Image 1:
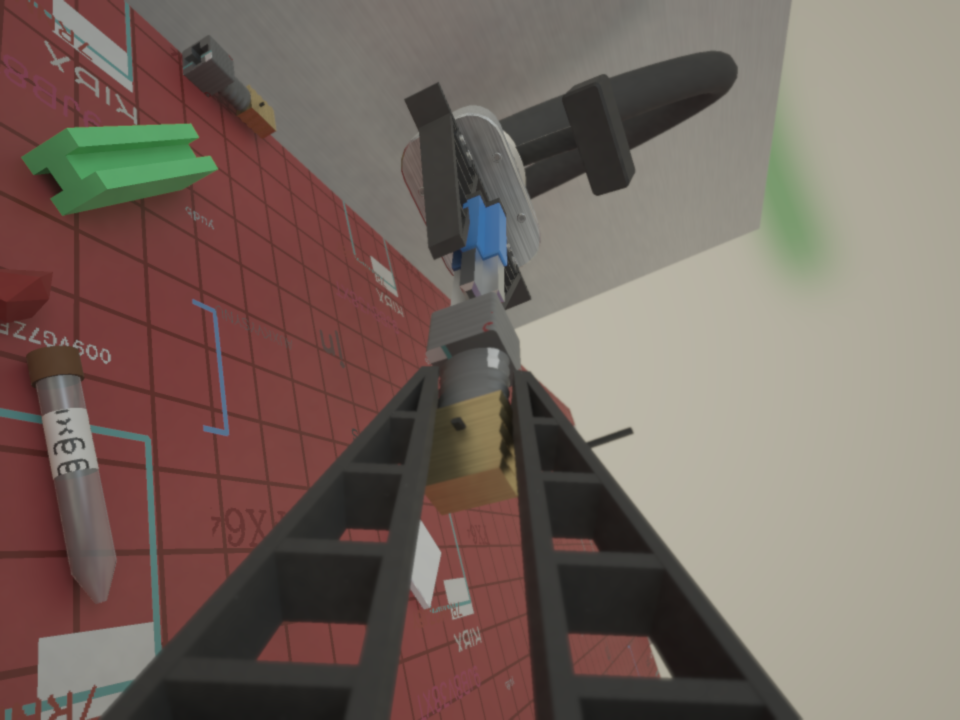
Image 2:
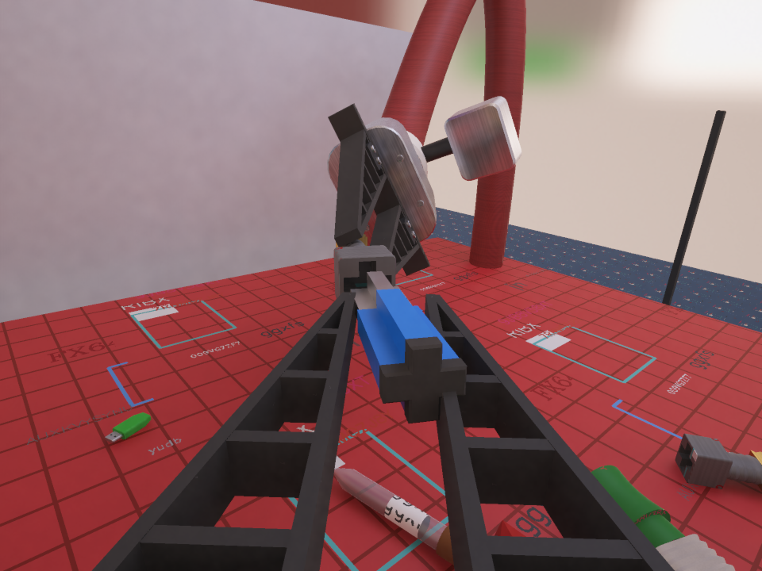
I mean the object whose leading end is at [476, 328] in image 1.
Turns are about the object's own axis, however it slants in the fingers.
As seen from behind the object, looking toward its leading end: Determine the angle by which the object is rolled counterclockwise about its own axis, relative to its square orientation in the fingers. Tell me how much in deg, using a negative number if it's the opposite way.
26
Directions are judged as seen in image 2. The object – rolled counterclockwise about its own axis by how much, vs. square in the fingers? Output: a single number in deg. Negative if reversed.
-26
